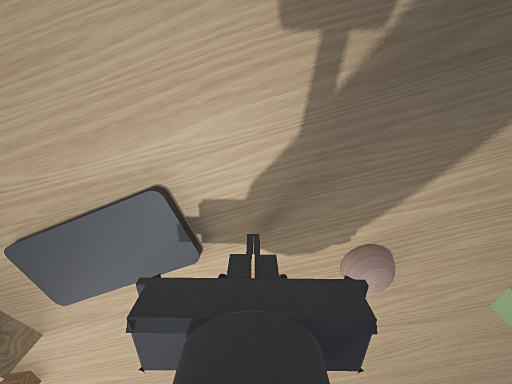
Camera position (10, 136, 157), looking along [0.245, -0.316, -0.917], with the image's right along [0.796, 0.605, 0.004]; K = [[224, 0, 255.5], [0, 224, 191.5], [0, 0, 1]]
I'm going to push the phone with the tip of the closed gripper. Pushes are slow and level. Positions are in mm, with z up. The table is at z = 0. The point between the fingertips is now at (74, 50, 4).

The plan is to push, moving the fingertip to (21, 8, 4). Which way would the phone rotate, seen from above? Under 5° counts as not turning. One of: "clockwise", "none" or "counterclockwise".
none

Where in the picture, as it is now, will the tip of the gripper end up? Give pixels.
(171, 239)

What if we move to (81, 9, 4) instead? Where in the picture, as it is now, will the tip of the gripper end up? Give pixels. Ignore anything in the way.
(232, 273)
